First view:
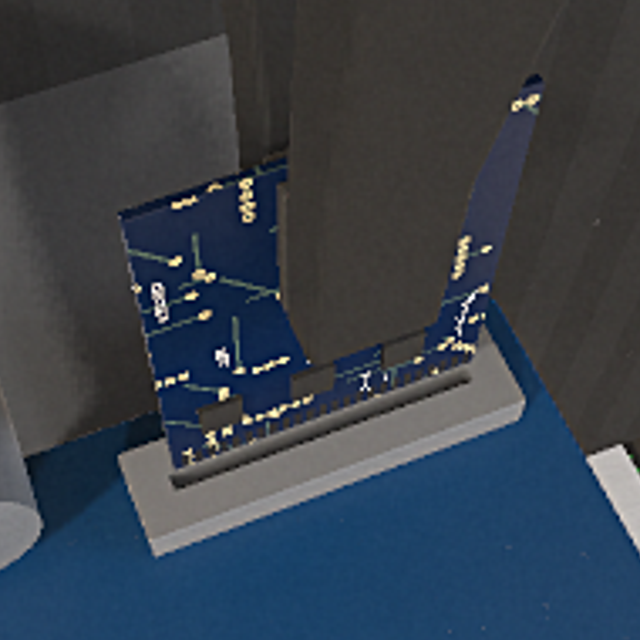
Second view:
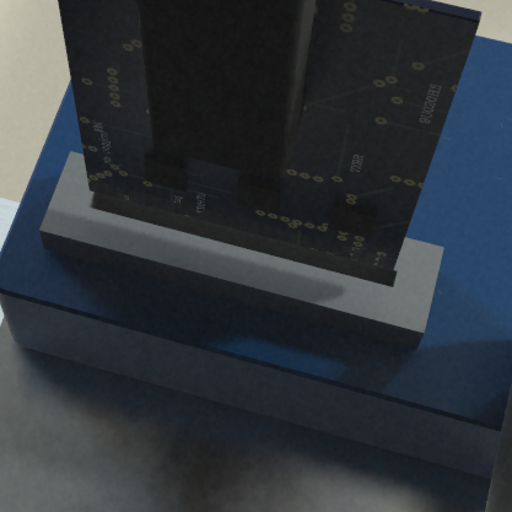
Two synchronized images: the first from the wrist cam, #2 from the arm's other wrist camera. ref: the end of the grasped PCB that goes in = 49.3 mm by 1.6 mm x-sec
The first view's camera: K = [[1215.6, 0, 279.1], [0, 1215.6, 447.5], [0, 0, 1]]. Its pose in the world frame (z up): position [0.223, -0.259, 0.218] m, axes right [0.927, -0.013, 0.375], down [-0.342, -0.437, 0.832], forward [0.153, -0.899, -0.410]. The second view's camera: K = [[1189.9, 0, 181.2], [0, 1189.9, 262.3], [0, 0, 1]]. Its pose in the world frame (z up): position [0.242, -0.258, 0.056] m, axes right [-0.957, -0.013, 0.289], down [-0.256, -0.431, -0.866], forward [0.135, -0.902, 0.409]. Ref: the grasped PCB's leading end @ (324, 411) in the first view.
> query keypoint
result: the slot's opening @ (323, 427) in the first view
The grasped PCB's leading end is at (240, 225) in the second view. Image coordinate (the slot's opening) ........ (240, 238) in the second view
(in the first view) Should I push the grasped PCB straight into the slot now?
Yes. It's lined up and straight, so push it straight in.
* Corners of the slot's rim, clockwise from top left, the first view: (168, 475), (465, 366), (473, 380), (174, 491)
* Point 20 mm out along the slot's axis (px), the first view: (326, 363)
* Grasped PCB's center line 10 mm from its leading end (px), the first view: (325, 379)
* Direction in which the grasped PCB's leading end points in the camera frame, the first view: [0.01, 0.43, 0.90]
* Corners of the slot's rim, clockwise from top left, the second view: (93, 191), (397, 271), (393, 287), (88, 207)
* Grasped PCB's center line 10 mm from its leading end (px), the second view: (242, 194)
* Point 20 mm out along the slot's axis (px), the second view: (244, 176)
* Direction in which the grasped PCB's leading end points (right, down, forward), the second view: [0.01, 0.43, 0.90]
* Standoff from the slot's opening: 5 mm
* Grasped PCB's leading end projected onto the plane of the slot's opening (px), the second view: (239, 239)
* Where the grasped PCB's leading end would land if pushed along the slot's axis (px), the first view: (323, 425)
